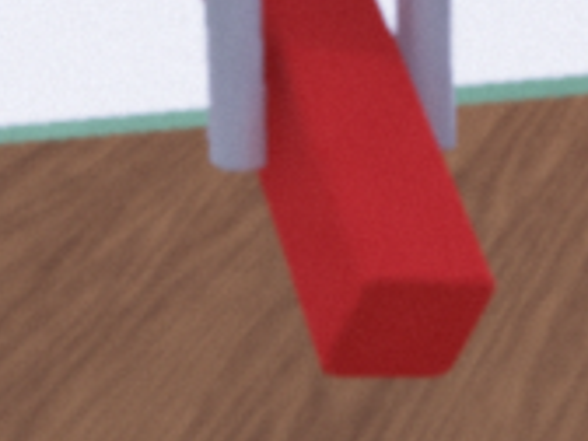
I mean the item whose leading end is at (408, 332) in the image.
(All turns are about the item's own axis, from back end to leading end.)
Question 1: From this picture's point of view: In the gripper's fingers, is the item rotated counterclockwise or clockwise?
Clockwise
